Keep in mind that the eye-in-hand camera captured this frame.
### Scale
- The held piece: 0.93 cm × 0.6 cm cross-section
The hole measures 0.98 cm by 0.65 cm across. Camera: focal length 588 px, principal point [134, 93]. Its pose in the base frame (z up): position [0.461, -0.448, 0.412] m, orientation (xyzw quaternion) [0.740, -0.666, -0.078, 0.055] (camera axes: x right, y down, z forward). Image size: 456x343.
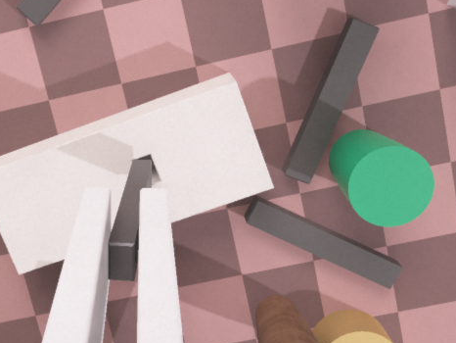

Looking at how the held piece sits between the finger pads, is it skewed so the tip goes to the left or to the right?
right

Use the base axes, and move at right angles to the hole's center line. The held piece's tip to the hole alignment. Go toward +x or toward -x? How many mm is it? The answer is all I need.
0.7 mm -x

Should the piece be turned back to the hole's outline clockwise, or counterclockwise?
counterclockwise

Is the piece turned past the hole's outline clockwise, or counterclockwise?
clockwise

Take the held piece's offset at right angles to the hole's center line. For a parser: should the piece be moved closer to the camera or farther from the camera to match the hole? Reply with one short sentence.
It should be moved farther from the camera.

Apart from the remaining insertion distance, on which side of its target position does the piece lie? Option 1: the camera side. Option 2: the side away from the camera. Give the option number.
1

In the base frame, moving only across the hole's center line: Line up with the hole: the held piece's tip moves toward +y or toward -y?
-y

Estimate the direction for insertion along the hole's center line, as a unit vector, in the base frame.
[0.00, 0.00, -1.00]

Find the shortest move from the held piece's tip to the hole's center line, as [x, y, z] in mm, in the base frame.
[-0.7, -1.2, 0.0]

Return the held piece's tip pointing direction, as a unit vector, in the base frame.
[0.04, -0.05, -1.00]

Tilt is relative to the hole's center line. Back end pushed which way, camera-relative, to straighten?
Toward the camera.

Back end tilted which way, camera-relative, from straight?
Away from the camera.

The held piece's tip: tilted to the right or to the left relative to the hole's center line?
right

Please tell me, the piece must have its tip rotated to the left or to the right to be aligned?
To the left.
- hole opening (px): [146, 171]
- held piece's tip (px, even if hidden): [142, 172]
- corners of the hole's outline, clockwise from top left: [131, 160], [150, 154], [160, 181], [142, 187]
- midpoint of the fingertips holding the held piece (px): [125, 228]
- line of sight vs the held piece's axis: 21°
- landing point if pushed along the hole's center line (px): [142, 168]
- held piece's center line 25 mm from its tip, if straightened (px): [139, 201]
